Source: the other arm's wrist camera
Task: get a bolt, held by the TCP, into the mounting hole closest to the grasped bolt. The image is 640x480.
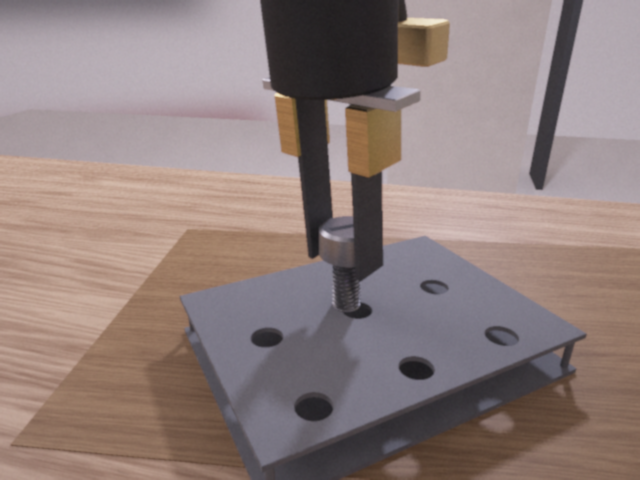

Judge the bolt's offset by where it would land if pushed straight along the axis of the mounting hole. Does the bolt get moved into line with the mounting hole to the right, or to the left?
right

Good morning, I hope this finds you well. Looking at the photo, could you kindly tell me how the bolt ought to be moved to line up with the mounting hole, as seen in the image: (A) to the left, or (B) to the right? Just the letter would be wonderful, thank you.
B

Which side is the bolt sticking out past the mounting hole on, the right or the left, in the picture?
left

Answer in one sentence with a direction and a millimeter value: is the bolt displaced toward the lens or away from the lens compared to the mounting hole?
It is displaced 5.5 mm away from the lens.
